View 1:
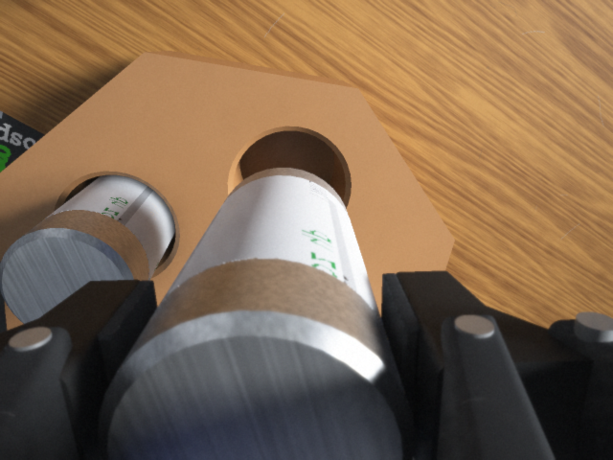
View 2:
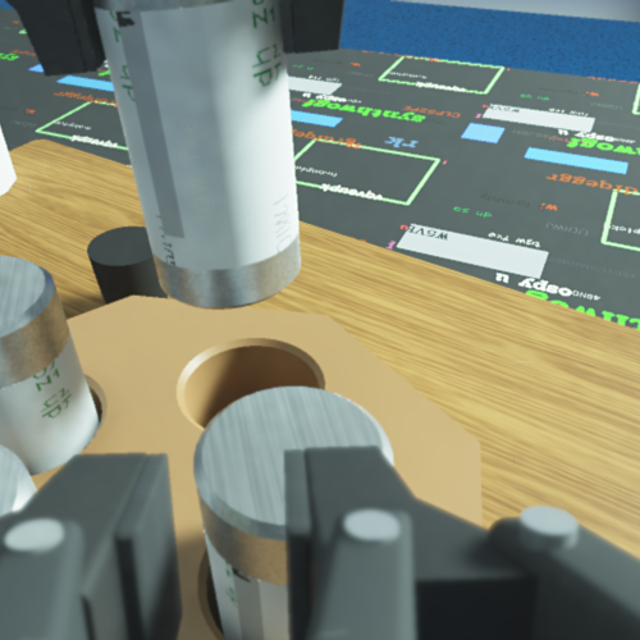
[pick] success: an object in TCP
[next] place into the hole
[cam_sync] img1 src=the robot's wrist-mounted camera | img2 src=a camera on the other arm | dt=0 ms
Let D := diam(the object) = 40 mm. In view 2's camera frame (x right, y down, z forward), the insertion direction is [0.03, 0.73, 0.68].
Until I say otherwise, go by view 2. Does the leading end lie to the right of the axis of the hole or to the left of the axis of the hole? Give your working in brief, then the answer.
Leading end at (230, 274), hole at (251, 384)
Gap along the axis ≈ 42.9 mm
Pushed straight in, it lands at (241, 384)
Its miss has a component of 9.7 px left
Scale that way ≈ 3.05 px/mm
Offset = 9.7 / 3.05 = 3.2 mm
Final answer: Left
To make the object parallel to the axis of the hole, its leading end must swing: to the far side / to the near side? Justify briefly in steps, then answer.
Leading end at (230, 274)
50 mm back along its center line: (201, 87)
If it were straight, that would be at (213, 90)
The difference has a component of 5.2 px to the far side
At about 1.5 px/mm, that's 5.2 / 1.5 = 3.5 mm
Its tail end leans asin(3.5 / 50) = 4° that way, so its leading end points to the near side
Final answer: Far side
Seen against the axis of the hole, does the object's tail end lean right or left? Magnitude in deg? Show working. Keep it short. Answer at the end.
Leading end at (230, 274)
50 mm back along its center line: (201, 87)
If it were straight, that would be at (213, 90)
The difference has a component of 11.4 px left
At about 4.33 px/mm, that's 11.4 / 4.33 = 2.6 mm
Its tail end leans asin(2.6 / 50) = 3° that way, so its leading end points right
Final answer: Left, 3 degrees
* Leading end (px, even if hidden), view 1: (284, 230)
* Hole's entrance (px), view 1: (290, 188)
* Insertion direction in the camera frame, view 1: [-0.07, -0.38, 0.92]
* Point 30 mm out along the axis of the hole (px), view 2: (245, 311)
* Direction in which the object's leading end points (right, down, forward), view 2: [0.09, 0.77, 0.63]
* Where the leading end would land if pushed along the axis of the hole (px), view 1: (282, 189)
